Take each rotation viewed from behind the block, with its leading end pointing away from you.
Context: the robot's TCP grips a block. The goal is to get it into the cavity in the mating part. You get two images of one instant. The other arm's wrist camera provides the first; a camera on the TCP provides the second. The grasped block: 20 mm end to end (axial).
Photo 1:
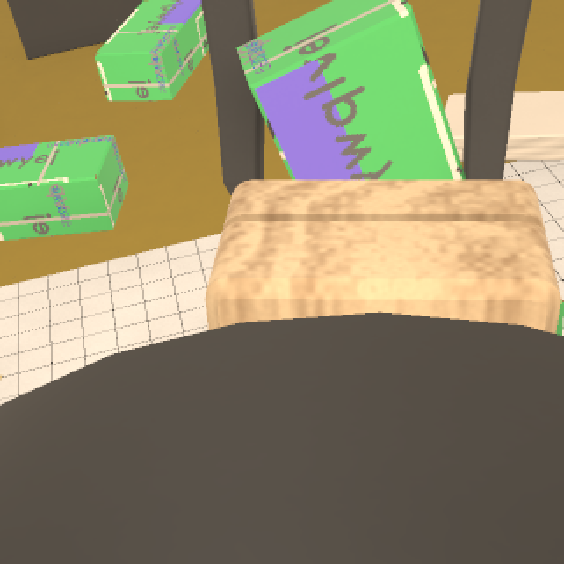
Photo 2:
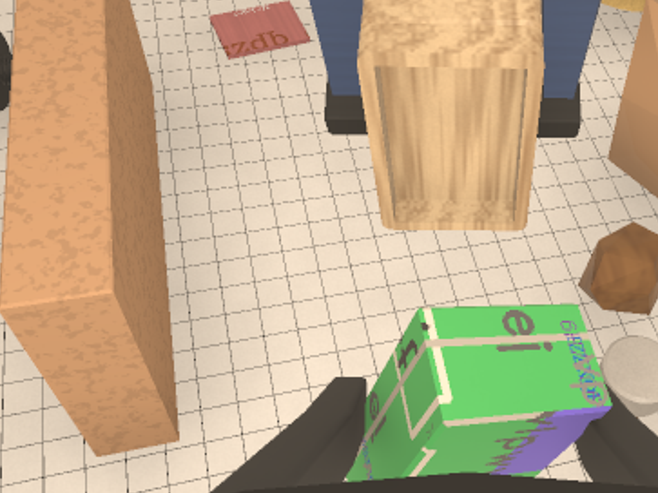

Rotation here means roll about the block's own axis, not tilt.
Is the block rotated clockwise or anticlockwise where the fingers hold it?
Clockwise
